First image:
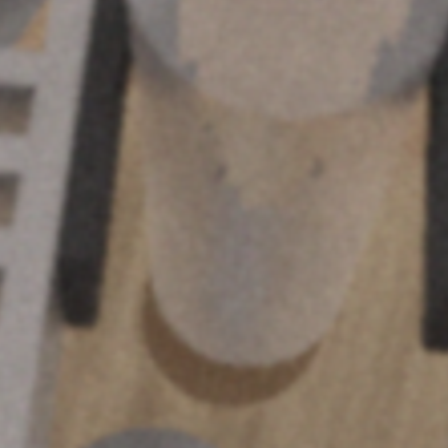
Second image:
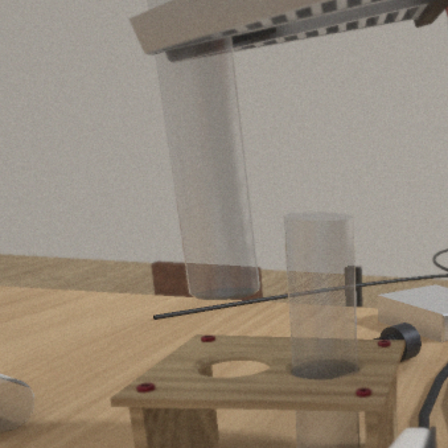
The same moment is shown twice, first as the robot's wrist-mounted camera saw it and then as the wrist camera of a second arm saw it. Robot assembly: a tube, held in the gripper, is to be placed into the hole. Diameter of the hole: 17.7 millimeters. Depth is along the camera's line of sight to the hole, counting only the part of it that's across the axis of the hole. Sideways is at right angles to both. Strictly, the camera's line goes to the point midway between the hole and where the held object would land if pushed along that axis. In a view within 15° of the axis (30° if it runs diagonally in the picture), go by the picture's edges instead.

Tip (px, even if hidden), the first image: (250, 271)
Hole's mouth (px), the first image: (233, 313)
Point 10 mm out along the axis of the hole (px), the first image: (232, 296)
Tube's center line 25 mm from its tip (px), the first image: (260, 197)
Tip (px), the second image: (225, 293)
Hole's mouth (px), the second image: (234, 363)
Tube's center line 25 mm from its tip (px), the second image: (212, 194)
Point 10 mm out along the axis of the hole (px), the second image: (231, 327)
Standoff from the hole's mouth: 18.9 mm
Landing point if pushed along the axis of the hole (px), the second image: (231, 362)
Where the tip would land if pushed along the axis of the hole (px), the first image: (249, 306)

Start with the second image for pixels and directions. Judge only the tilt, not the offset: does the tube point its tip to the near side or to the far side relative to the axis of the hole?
Near side

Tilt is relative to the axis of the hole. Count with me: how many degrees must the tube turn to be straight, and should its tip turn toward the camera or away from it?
2 degrees, away from the camera.

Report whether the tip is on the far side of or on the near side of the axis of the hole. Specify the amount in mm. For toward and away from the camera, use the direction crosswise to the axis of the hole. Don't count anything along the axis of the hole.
1.6 mm to the far side

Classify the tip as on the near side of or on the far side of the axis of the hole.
Far side

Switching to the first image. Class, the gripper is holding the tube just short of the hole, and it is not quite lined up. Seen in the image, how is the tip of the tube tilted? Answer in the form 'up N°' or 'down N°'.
down 2°

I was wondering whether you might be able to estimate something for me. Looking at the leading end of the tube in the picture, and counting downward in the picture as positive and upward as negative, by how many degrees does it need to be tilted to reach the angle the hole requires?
-2°
